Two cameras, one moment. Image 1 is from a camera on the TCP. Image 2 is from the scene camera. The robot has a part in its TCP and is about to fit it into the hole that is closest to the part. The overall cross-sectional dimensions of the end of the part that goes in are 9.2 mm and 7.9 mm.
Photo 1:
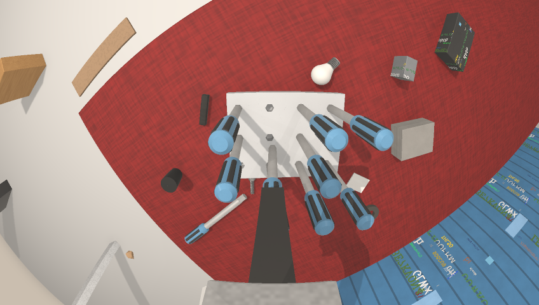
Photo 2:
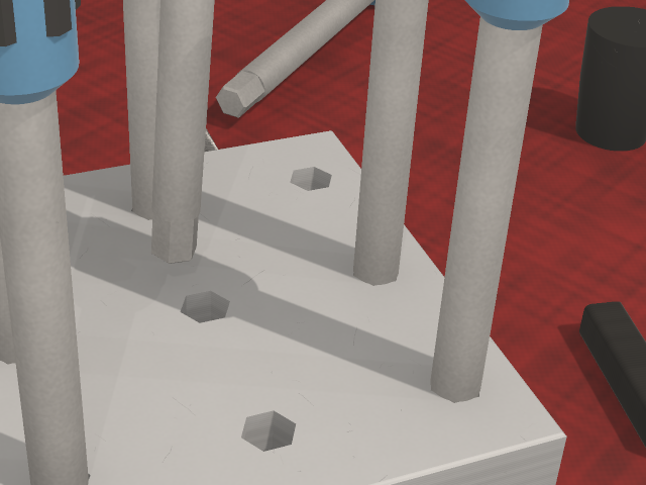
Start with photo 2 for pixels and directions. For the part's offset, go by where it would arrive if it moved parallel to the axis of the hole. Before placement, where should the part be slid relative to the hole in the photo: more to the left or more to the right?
It should be slid more to the right.
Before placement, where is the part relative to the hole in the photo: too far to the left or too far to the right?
It's too far to the left.
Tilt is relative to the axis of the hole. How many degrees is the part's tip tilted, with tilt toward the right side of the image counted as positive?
-4°
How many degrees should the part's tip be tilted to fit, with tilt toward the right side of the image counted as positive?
4°
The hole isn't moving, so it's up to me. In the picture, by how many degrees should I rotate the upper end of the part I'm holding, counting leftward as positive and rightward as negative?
4°
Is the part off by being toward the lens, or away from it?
Away from the lens, 10 mm.
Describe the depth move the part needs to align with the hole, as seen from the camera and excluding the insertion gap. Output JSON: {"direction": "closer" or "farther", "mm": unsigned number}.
{"direction": "closer", "mm": 10}
